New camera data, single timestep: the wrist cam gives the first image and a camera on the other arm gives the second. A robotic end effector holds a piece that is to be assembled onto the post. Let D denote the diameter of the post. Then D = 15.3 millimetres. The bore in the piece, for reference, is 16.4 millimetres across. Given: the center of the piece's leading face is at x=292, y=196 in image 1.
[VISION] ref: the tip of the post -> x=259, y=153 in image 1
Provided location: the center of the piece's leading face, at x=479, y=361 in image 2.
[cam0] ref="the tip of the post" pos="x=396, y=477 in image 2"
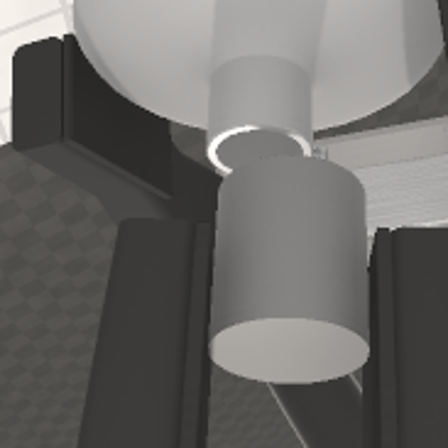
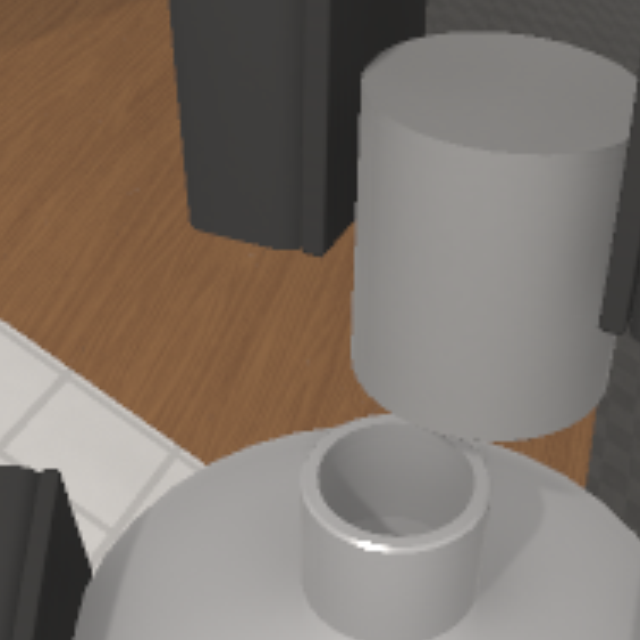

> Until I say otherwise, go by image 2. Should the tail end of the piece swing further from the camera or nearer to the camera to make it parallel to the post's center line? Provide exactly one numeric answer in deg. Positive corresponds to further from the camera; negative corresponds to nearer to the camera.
-5
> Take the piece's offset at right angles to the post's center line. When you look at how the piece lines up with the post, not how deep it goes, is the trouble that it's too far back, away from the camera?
Yes
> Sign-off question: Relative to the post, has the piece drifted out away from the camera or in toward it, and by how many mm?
Out away from the camera, 3.5 mm
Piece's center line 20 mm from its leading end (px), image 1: x=289, y=332
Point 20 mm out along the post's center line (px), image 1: x=257, y=282
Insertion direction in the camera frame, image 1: [0.02, -0.89, 0.45]
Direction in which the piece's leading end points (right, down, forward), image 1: [0.05, -0.86, 0.52]
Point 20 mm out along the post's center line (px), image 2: x=408, y=273
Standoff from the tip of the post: 9.7 mm
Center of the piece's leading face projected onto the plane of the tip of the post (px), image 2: x=469, y=452
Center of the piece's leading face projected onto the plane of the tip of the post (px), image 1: x=291, y=135
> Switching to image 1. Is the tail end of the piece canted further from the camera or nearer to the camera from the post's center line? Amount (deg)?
Nearer, 4°
